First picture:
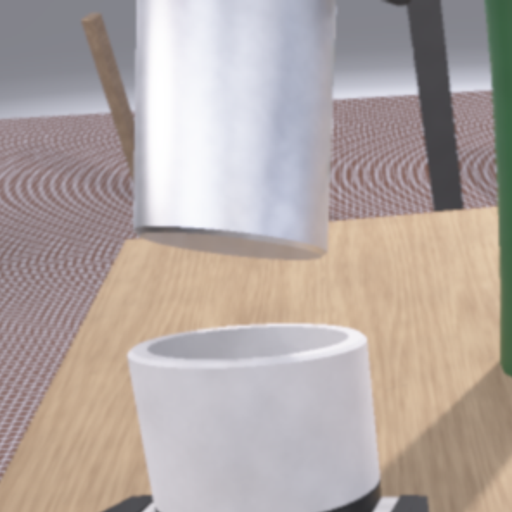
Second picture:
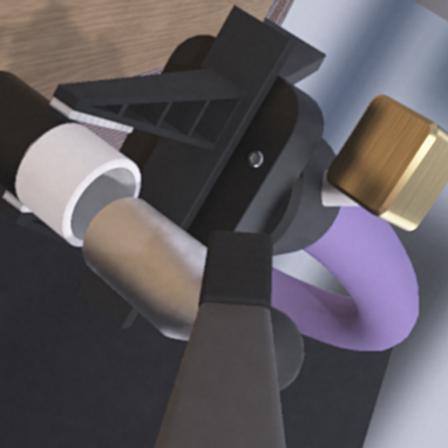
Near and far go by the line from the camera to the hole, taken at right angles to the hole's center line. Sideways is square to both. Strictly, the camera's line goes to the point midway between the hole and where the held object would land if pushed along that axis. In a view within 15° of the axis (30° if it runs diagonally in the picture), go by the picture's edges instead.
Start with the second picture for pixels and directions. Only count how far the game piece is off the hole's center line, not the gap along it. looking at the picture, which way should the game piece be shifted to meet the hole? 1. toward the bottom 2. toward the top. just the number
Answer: 2

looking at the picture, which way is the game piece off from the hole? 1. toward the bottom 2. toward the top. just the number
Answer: 1

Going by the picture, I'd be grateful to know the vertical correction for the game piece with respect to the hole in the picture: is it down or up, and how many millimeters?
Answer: Up, 3.1 mm

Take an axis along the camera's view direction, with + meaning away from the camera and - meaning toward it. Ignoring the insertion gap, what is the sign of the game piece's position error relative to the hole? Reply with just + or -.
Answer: -

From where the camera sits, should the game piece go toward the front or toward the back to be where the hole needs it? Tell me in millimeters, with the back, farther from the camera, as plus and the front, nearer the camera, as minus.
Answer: +2.7 mm

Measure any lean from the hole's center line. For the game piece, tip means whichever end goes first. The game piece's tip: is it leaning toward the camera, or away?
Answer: away

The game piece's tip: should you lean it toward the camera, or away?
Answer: toward
